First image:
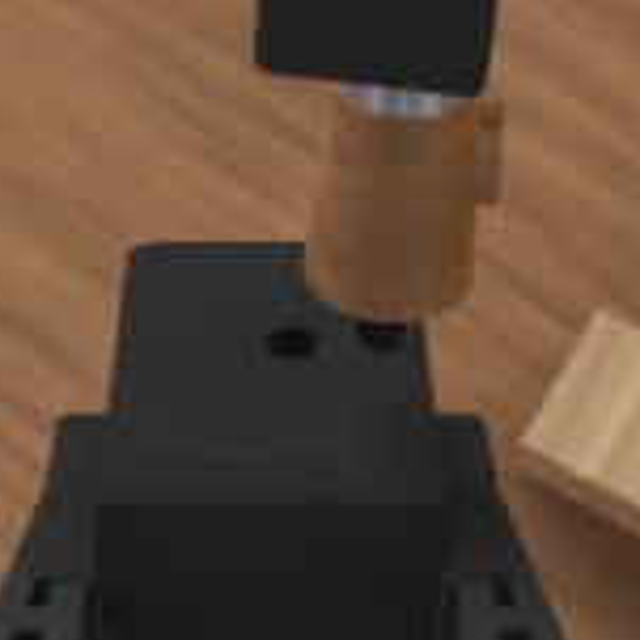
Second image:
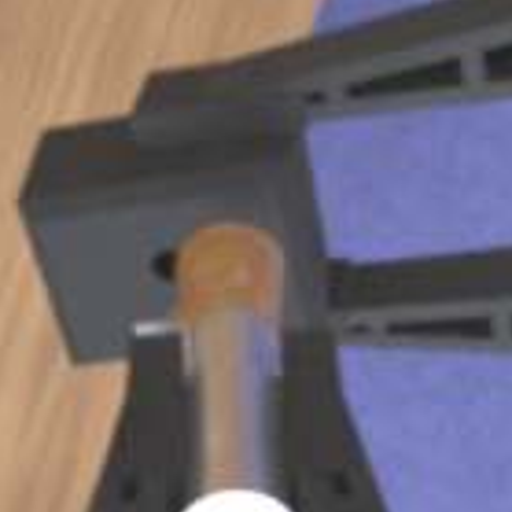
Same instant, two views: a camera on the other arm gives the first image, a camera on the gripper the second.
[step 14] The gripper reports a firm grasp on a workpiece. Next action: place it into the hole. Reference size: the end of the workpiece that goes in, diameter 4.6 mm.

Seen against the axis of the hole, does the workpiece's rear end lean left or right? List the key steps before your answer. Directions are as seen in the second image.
Leading end at (230,242)
50 mm back along its center line: (235,489)
If it were straight, that would be at (197,502)
The difference has a component of 35.3 px right
At about 9.9 px/mm, that's 35.3 / 9.9 = 3.6 mm
Its rear end leans asin(3.6 / 50) = 4° that way, so its leading end points left
Answer: right

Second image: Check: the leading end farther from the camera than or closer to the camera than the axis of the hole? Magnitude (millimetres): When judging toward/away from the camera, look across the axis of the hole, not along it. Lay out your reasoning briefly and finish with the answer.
The second image: leading end at (230,242), hole at (169,266)
The first image: leading end at (382,336), hole at (293,341)
Let g be the gap along the axis, d the offset away from the second image's camera, and s the offset to the right in the second image
s ≈ 7.6 mm
In the second image it looks -4.5 mm out along the axis: 0.55 g + 0.84 d - 0.03 s = -4.5
In the first image it looks 0.5 mm out along the axis: 0.82 g + 0.19 d - 0.54 s = 0.5
Solving: g = 8.0 mm, d = -10.3 mm
Answer: closer, 10.3 mm

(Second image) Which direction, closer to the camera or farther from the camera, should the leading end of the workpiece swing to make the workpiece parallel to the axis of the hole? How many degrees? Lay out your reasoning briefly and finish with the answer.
If it were straight, the workpiece would be seen about 32° from end-on
It's seen about 30° from end-on
Its rear end leans 32 - 30 = 2° closer to the camera, so its leading end points farther from the camera
Answer: closer, 2°
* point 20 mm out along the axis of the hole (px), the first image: (295,141)
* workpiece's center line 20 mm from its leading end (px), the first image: (402,124)
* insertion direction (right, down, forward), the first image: [0.00, 0.76, 0.65]
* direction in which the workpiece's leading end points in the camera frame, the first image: [-0.02, 0.70, 0.71]
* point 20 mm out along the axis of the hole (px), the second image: (153,351)
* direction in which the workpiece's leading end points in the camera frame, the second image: [0.01, -0.58, 0.81]
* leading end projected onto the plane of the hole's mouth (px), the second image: (234,211)
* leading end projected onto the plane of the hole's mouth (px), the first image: (378,414)
